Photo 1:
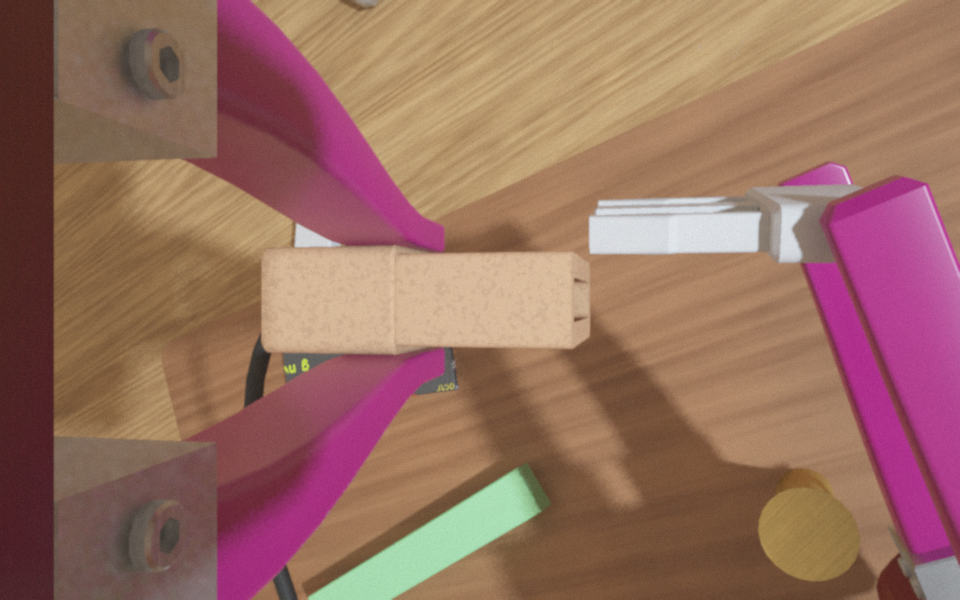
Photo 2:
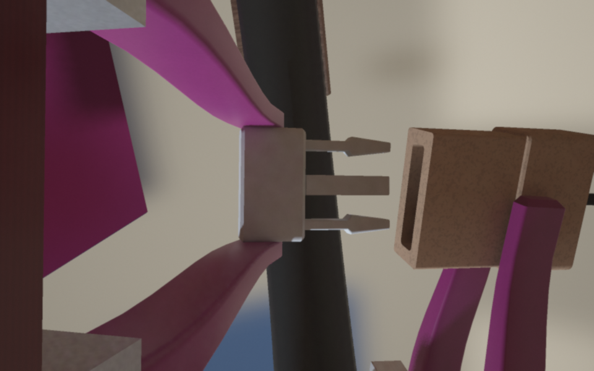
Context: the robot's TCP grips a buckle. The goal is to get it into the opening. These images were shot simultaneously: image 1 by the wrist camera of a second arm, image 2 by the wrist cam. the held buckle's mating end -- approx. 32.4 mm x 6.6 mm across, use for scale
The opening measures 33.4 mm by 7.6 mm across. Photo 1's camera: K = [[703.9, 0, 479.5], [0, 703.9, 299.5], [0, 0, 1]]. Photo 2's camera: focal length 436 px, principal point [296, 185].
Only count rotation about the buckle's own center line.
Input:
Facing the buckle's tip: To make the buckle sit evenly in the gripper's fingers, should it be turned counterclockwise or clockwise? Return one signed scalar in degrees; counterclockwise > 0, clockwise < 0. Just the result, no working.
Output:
0
